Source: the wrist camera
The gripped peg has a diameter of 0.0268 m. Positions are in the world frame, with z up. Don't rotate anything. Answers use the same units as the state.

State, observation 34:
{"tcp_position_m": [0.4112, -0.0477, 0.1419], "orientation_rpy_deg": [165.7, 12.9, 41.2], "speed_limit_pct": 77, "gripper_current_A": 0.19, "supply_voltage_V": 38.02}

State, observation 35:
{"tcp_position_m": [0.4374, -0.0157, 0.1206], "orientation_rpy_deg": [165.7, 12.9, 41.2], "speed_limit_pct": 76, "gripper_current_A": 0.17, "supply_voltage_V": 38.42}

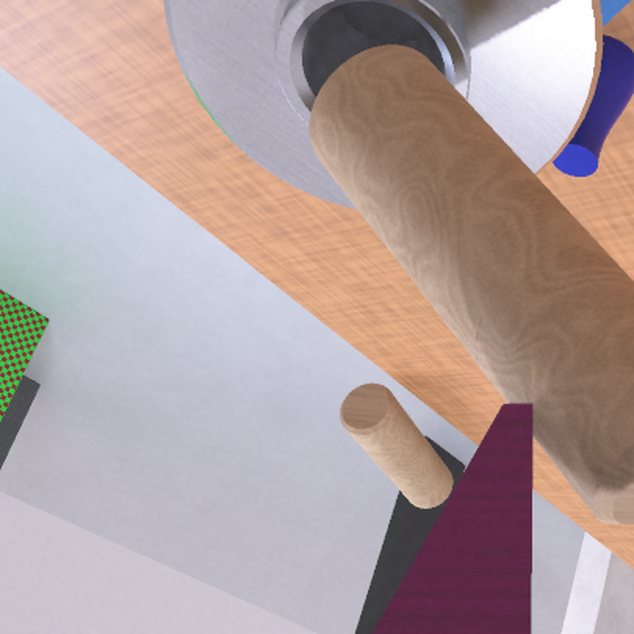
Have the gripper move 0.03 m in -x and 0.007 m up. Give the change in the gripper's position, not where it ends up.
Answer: [-0.0300, 0.0000, 0.0070]
